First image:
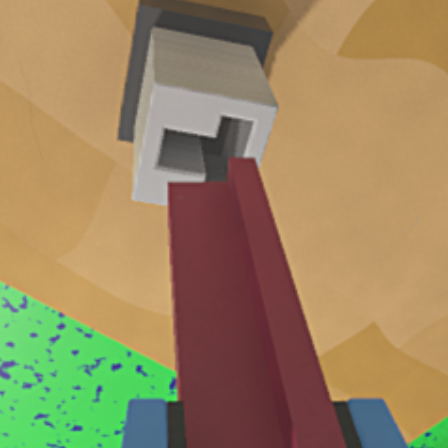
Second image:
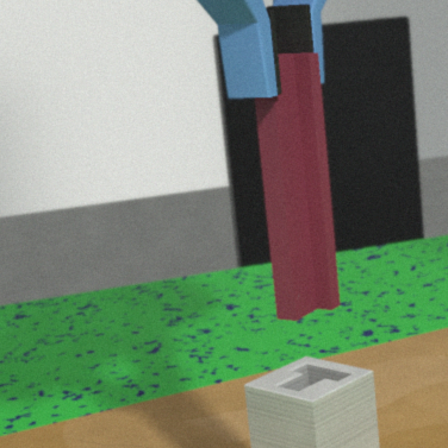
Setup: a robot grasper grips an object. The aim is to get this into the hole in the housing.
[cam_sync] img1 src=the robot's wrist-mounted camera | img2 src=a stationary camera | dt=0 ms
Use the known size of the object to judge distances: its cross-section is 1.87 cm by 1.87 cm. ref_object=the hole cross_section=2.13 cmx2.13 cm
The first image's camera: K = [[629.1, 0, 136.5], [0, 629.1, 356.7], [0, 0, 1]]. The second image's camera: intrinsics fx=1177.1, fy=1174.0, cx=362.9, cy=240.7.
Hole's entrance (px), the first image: (201, 155)
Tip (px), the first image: (208, 197)
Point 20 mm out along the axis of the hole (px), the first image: (207, 191)
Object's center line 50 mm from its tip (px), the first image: (231, 336)
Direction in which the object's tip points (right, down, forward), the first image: [0.01, -0.65, 0.76]
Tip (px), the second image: (301, 311)
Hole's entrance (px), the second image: (308, 377)
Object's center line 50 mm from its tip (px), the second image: (287, 163)
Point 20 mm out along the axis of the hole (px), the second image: (303, 320)
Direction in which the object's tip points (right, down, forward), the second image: [0.08, 0.97, 0.24]
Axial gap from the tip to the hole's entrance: 23.2 mm
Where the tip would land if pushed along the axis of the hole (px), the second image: (308, 377)
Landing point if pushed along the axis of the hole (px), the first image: (201, 154)

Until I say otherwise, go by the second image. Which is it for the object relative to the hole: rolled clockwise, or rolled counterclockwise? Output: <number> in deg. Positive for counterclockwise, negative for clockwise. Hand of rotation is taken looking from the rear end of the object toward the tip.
10.9

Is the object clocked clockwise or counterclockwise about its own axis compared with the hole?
Counterclockwise
